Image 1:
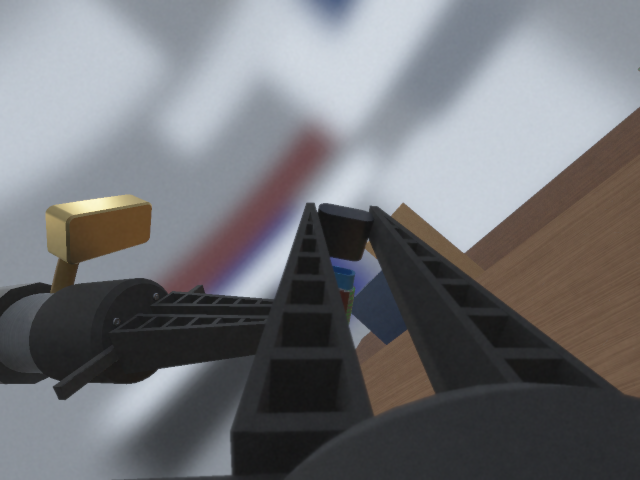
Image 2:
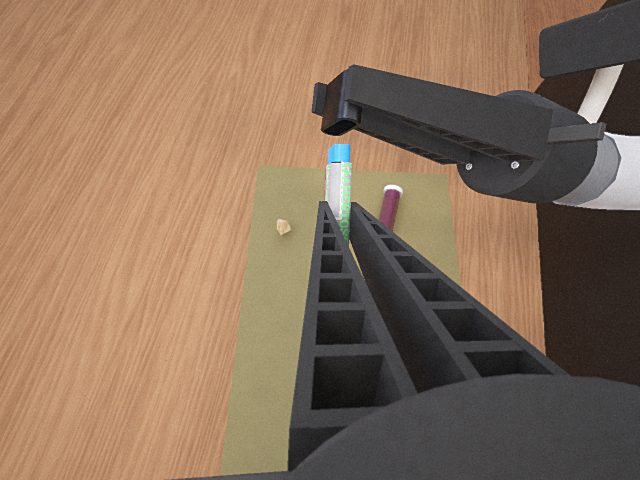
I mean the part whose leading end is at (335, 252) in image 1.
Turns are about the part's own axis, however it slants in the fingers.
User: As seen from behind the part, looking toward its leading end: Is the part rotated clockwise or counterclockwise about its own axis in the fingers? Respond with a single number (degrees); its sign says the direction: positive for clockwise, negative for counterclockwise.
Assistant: 5

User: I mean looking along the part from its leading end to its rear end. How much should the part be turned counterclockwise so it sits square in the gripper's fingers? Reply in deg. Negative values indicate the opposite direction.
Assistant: -5

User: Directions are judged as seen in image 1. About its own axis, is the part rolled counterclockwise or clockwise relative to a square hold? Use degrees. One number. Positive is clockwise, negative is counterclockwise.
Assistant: 5
